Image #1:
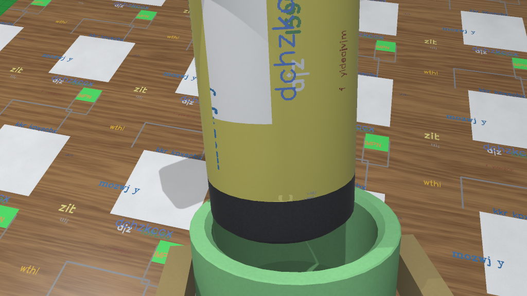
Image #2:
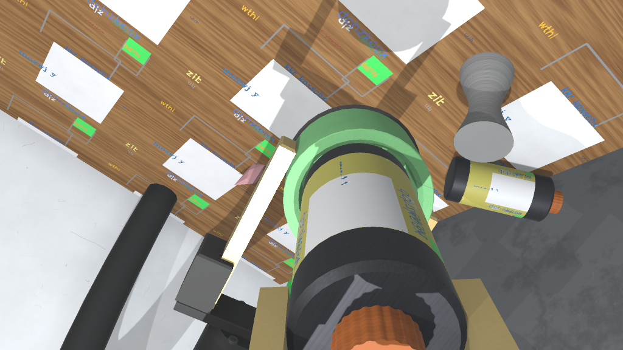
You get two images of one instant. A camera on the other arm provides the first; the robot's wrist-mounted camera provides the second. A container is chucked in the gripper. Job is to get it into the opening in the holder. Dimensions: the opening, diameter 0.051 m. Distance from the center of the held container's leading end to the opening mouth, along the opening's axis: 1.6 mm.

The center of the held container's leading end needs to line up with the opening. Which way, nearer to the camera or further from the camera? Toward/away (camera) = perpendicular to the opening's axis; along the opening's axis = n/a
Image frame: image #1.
nearer
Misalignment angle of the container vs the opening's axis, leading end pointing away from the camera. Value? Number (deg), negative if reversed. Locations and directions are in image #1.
1
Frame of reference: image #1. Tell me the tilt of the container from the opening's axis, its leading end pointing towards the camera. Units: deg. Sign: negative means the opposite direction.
-1
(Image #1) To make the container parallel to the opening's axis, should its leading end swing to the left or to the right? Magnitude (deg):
left, 1°
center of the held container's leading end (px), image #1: (282, 207)
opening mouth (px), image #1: (293, 217)
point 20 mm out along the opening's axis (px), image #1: (293, 157)
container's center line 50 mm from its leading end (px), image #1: (275, 47)
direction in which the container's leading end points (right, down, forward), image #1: [0.05, 0.94, 0.35]
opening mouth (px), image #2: (358, 201)
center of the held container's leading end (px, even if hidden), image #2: (356, 192)
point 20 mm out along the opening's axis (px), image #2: (362, 223)
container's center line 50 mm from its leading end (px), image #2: (364, 253)
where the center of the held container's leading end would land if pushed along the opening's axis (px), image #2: (356, 191)
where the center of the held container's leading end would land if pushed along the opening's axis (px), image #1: (282, 212)
